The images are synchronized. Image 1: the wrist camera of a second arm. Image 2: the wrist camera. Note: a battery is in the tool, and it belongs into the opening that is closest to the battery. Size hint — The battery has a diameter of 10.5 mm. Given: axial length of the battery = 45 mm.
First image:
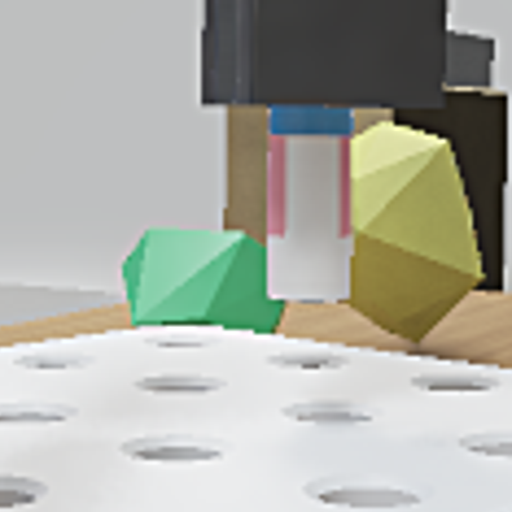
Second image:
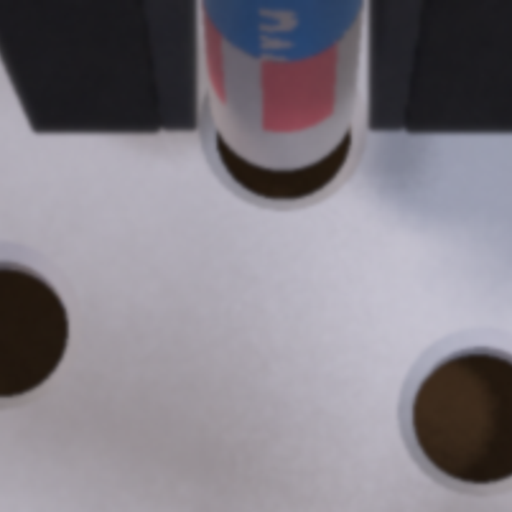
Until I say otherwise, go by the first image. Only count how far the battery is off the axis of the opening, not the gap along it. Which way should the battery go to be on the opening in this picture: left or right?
right
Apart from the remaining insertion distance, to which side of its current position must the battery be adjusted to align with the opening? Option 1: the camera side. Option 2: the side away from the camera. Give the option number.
2
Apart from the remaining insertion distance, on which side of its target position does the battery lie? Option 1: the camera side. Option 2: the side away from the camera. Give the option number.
1
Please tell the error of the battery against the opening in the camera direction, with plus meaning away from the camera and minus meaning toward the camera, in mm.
-0.8 mm
